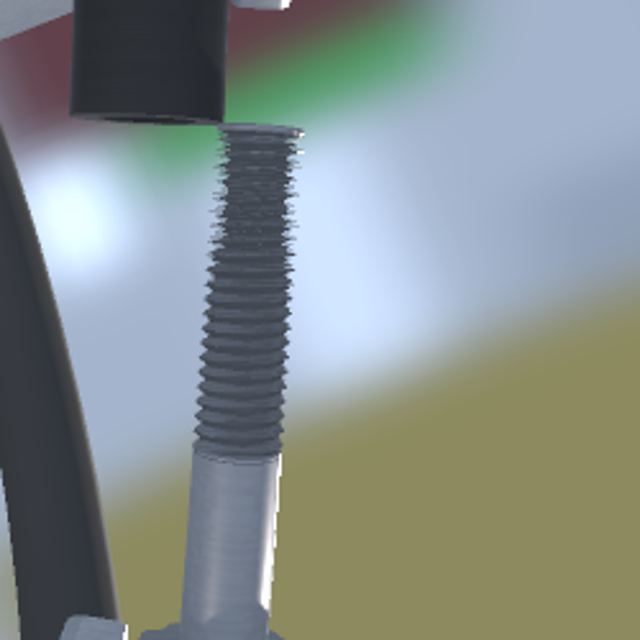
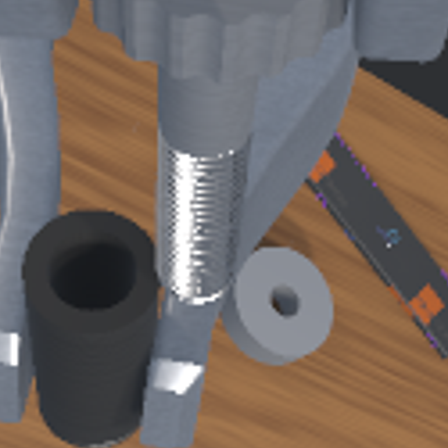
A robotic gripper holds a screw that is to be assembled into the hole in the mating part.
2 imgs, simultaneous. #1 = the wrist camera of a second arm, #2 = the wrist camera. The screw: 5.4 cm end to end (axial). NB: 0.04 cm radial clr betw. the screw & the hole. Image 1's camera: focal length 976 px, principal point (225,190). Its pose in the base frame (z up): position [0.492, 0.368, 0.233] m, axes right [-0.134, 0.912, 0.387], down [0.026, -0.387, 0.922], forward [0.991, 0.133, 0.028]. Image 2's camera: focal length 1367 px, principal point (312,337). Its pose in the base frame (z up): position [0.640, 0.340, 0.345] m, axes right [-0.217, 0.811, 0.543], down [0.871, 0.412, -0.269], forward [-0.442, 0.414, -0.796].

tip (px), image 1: (260,126)
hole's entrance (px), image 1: (147,119)
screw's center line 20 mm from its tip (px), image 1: (244,354)
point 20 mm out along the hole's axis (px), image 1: (137,344)
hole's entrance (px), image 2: (92,270)
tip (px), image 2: (195,269)
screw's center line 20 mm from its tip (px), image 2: (202,169)
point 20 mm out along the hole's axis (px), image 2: (90,169)
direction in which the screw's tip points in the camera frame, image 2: [-0.11, 0.39, 0.91]
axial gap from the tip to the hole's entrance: 0.3 mm
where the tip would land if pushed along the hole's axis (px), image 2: (195,270)
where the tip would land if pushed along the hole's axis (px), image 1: (260,123)

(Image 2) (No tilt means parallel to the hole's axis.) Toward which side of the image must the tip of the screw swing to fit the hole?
Left

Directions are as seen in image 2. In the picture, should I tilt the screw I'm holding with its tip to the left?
Yes

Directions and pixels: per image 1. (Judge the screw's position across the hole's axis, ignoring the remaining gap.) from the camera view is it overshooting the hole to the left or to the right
to the right

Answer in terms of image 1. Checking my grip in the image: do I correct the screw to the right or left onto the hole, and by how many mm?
Left, 10.0 mm
